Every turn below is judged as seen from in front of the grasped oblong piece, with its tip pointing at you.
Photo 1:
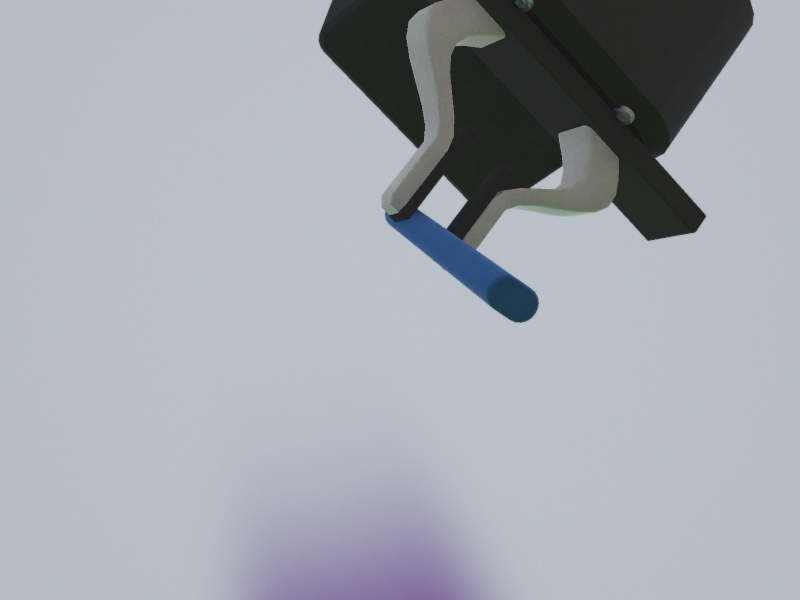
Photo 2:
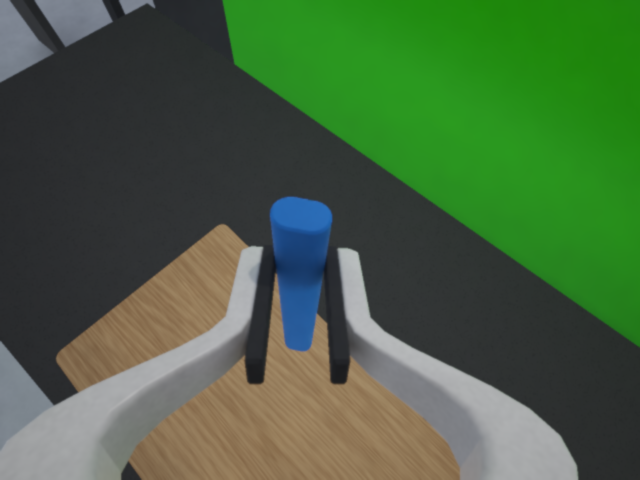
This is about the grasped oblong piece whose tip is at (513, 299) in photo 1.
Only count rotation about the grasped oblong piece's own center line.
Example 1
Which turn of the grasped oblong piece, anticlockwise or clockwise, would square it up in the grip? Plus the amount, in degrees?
10.8 degrees clockwise
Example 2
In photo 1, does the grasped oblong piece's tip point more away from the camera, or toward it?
Toward
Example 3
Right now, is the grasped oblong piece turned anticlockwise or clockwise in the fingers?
Anticlockwise
